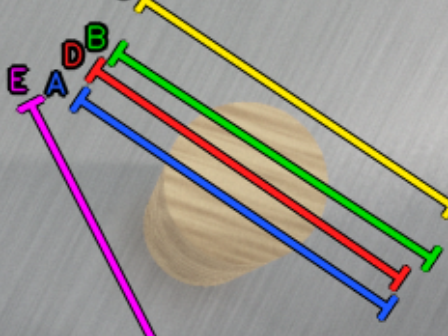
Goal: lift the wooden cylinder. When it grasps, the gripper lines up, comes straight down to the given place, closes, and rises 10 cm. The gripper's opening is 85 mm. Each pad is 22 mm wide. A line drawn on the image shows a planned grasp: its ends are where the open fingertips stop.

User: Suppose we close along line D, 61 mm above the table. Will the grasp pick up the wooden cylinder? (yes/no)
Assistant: yes
